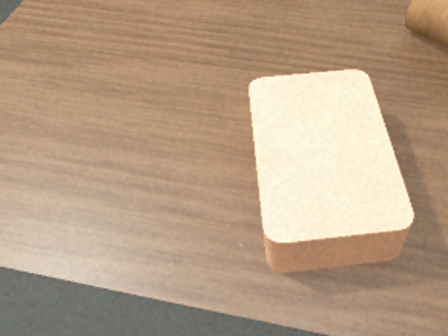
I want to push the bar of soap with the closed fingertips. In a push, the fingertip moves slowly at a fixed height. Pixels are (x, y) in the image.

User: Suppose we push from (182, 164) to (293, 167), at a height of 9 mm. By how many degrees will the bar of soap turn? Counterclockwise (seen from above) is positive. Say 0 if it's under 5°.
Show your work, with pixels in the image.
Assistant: In the image, it goes mostly right.
The center of mass is at (321, 162). Projected to the push's height, it's at (320, 166).
The push's line passes through the center of mass.
Pushing right, through the center of mass, slides it with almost no turn.
Answer: 0
